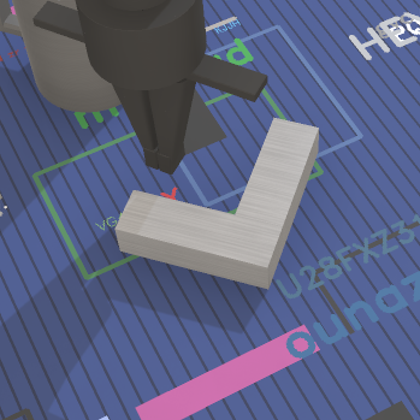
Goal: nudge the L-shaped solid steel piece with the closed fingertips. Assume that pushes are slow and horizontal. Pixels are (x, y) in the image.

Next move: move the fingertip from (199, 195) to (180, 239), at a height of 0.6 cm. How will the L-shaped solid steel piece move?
It slides, and turns counterclockwise by about 15° (seen from above).
